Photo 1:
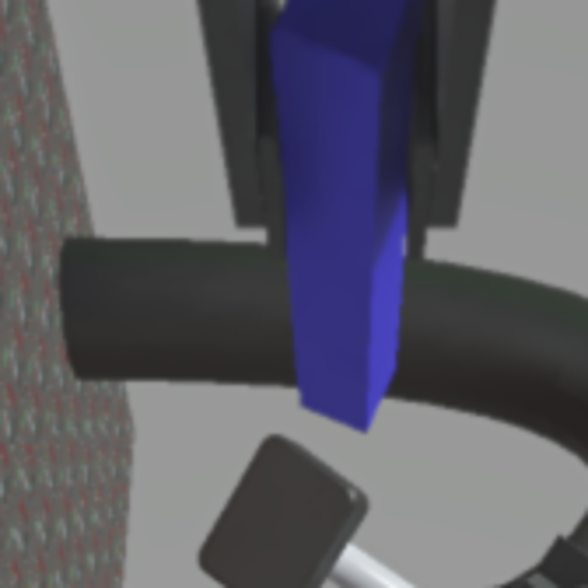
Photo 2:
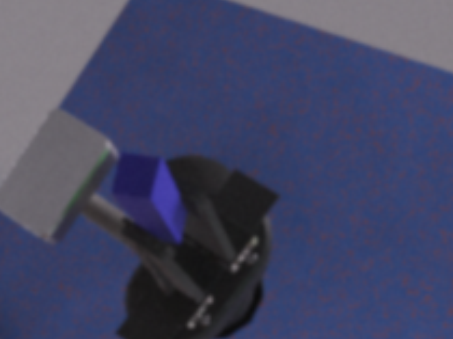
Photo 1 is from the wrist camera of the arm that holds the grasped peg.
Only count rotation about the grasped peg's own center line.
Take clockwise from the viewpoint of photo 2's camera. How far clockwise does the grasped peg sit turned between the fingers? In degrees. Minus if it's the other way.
-23

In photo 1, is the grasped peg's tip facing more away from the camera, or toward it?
away

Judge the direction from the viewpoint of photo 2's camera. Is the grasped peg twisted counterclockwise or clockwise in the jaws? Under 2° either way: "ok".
counterclockwise

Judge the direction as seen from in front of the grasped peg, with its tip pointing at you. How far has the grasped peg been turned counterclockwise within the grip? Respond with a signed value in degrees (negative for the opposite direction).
23
